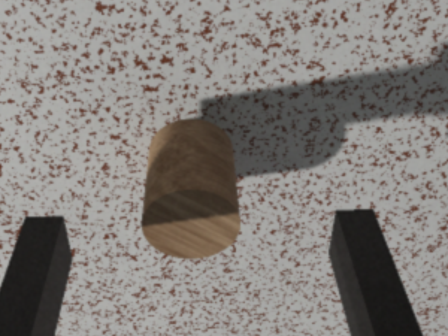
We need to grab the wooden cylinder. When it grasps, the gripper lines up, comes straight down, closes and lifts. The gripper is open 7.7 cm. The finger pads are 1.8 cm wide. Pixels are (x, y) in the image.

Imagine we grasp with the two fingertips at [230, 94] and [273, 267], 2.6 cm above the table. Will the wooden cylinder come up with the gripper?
No
